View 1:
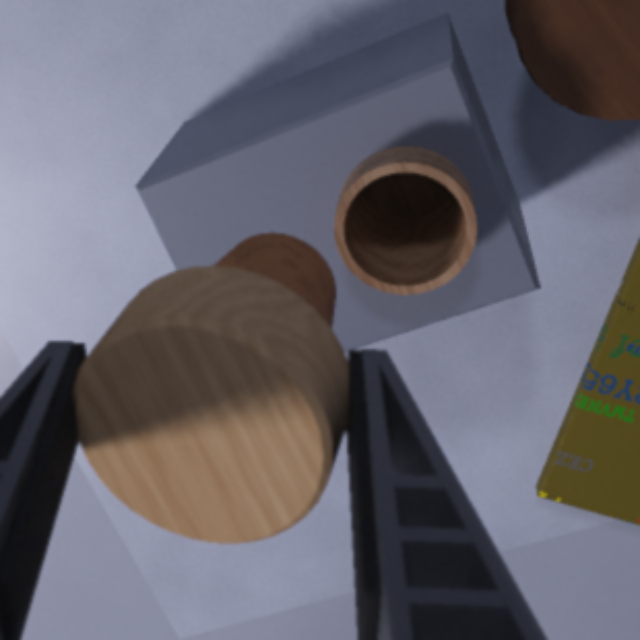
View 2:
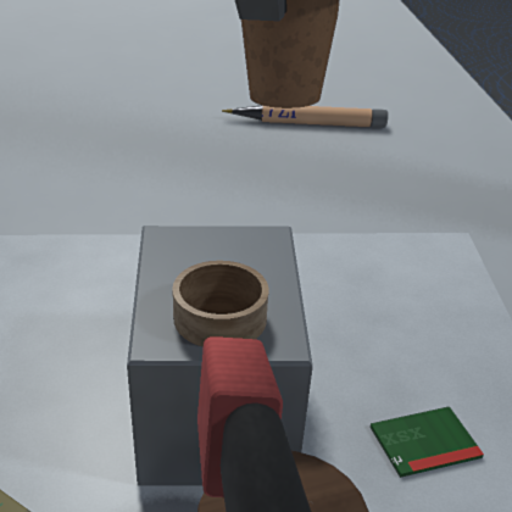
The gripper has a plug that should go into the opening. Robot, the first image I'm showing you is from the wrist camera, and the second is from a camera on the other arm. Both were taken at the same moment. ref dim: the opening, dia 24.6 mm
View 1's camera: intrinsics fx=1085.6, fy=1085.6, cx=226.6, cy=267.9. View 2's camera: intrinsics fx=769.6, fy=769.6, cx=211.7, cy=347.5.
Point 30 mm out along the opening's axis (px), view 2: x=222, y=199
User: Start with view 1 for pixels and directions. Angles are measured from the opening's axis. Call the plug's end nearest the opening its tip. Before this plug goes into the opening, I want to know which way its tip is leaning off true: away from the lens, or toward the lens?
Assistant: Toward the lens
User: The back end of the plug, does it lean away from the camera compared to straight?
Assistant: Yes
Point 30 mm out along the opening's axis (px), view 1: x=402, y=289
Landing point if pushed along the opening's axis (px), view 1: x=309, y=182
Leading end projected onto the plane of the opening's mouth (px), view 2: x=272, y=261
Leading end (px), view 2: x=284, y=97
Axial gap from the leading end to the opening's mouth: 52.6 mm
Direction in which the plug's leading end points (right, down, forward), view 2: [0.00, 0.83, 0.55]
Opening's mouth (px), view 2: x=220, y=288
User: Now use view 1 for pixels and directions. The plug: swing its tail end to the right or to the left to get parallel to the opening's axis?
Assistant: Right
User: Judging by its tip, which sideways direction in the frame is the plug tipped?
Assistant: Right
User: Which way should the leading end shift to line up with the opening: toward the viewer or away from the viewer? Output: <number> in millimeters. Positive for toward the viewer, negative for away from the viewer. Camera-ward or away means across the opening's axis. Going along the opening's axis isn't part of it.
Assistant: -6.9
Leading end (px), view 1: x=278, y=286
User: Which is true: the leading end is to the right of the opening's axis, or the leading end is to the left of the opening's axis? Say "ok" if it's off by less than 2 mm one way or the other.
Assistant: Left
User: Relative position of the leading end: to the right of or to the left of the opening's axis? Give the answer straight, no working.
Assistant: Left
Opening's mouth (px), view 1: x=404, y=230
